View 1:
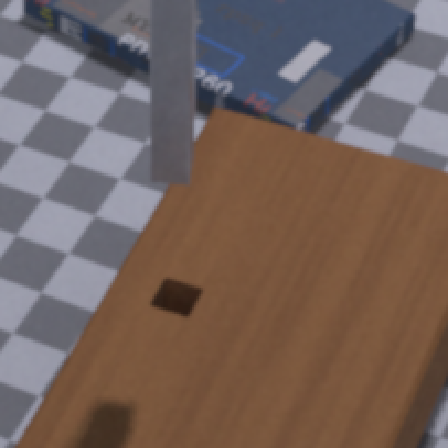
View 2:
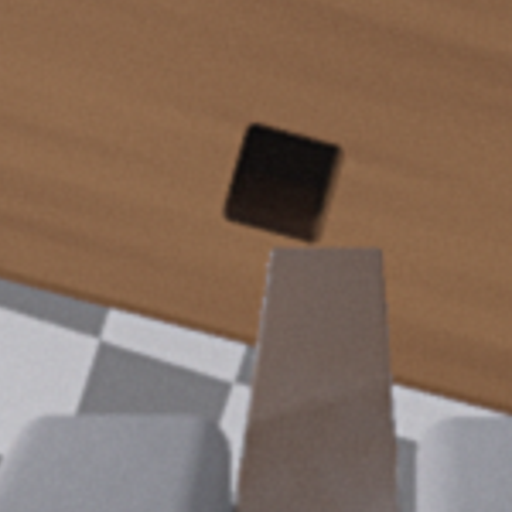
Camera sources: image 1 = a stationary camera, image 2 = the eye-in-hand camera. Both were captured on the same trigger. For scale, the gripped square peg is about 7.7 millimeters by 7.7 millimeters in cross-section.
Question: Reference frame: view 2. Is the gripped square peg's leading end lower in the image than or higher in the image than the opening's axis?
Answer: lower
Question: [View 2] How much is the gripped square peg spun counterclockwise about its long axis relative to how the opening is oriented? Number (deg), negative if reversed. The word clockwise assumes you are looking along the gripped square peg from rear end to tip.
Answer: 15
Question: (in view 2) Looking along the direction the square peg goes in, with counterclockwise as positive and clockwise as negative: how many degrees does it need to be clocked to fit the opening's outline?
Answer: -15°
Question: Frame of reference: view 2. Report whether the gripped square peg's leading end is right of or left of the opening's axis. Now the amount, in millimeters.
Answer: 4 mm right
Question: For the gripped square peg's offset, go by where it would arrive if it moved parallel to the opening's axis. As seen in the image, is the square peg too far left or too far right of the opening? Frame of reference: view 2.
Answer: Too far right
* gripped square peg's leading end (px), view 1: [171, 169]
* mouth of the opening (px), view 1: [176, 297]
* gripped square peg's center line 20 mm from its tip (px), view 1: [172, 93]
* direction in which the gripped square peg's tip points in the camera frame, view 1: [0.03, 0.70, 0.71]
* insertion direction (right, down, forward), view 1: [0.03, 0.70, 0.71]
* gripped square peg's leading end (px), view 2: [326, 303]
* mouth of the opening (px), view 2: [283, 183]
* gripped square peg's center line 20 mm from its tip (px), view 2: [323, 378]
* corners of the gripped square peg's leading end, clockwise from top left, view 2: [270, 247], [383, 247], [382, 359], [269, 359]
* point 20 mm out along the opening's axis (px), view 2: [277, 229]
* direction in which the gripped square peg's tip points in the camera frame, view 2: [-0.04, -0.05, 1.00]
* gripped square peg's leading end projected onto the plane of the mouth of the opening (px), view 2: [330, 194]
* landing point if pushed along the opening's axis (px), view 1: [169, 310]
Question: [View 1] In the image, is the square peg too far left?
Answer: Yes
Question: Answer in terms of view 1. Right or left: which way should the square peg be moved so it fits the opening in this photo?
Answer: right
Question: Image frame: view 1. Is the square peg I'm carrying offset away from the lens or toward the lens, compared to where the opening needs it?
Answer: It's offset toward the lens.
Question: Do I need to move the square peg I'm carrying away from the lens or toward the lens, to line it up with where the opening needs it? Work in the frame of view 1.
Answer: I need to move it away from the lens.
